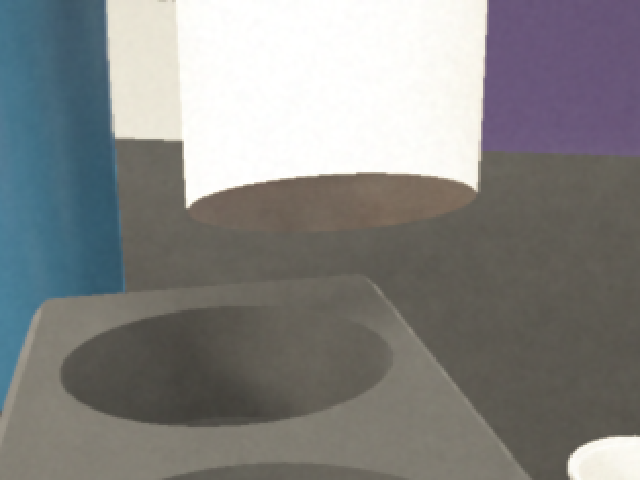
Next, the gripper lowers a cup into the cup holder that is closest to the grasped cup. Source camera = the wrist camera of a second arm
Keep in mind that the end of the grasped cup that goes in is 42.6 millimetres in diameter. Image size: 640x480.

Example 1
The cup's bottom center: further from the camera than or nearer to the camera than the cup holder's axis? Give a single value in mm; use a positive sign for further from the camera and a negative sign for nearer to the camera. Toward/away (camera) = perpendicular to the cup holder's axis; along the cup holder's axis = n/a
+11
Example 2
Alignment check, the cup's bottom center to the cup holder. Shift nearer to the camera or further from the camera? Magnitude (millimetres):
11 mm nearer
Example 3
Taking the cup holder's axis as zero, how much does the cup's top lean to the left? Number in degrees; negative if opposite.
-1
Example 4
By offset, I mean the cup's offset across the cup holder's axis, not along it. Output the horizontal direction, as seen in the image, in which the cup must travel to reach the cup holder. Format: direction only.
left
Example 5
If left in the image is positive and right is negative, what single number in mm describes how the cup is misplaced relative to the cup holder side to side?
-16 mm
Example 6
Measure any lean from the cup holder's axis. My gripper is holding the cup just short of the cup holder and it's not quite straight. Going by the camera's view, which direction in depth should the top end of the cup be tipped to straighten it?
Toward the camera
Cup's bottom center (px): [328, 206]
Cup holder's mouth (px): [223, 357]
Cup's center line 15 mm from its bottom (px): [328, 103]
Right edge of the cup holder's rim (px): [392, 351]
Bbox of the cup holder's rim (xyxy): [60, 306, 392, 426]
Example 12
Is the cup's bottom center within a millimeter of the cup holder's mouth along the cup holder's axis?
No
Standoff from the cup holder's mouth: 19 mm
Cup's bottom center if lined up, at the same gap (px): [217, 229]
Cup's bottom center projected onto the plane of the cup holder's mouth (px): [327, 328]
